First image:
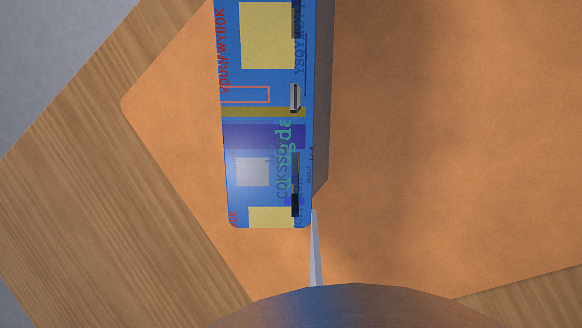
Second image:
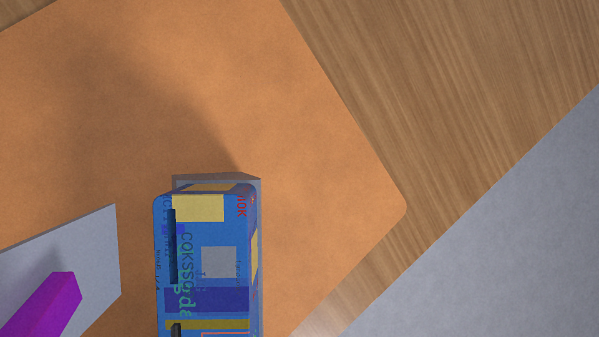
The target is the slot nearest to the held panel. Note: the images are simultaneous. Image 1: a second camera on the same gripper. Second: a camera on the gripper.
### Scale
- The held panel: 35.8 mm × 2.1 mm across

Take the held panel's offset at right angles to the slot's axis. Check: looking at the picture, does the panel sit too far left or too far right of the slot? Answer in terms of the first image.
Too far right

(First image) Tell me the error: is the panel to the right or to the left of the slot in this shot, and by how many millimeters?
To the right, 6 millimeters

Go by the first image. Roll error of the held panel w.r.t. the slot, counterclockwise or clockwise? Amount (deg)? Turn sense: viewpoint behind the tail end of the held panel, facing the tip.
0°

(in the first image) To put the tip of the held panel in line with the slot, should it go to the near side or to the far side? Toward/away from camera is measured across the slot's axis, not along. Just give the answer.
Near side

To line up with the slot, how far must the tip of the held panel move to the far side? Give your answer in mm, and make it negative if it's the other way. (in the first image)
-12

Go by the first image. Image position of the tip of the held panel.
[312, 246]

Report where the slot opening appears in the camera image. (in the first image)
[295, 185]

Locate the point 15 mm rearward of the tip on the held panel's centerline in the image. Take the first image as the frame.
[314, 266]

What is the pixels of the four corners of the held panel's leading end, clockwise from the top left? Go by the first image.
[311, 209], [316, 209], [314, 280], [309, 280]

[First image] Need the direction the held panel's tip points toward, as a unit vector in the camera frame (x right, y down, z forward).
[0.03, -0.31, 0.95]

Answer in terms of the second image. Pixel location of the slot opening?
[172, 247]

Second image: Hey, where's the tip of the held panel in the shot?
[115, 249]

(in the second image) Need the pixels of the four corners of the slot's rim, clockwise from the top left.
[166, 209], [175, 209], [178, 284], [169, 284]

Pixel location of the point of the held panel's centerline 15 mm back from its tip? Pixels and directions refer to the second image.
[94, 264]

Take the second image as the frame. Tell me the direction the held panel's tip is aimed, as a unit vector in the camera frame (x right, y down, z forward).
[-0.04, -0.12, 0.99]

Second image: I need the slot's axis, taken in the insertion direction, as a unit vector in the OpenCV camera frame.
[-0.01, -0.09, 1.00]

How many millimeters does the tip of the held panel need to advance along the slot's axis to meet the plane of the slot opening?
39 mm

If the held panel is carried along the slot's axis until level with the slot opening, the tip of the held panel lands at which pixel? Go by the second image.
[156, 224]

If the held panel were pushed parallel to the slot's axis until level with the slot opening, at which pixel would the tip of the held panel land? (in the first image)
[308, 205]

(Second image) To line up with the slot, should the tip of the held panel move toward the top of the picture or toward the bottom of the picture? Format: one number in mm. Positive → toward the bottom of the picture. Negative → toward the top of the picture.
12

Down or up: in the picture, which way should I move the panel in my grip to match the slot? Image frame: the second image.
down
